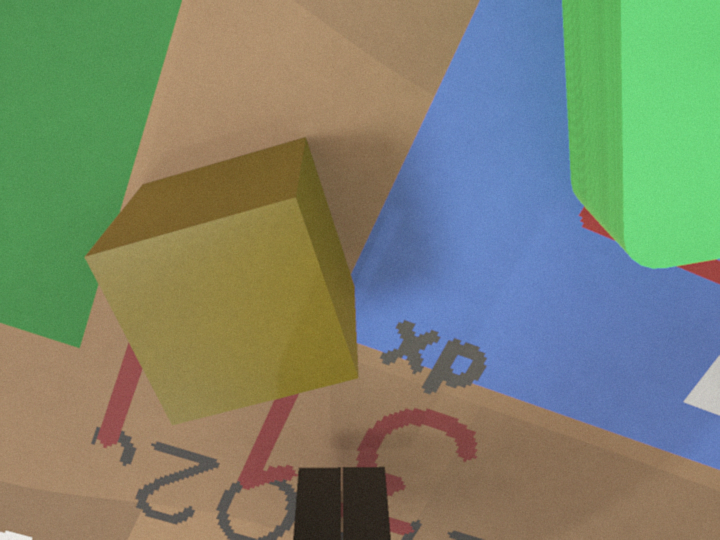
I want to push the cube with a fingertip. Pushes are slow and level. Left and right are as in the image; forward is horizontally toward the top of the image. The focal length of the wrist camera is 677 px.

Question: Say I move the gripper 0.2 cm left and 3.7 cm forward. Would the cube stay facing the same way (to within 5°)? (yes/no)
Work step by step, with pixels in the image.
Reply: The push goes from [341, 497] to [327, 294].
In the image, it goes mostly up.
The center of mass is at [242, 273]. Projected to the push's height, it's at [246, 259].
The push's line passes right of the center of mass.
Pushing up, right of the center of mass, turns it counterclockwise.
Answer: no
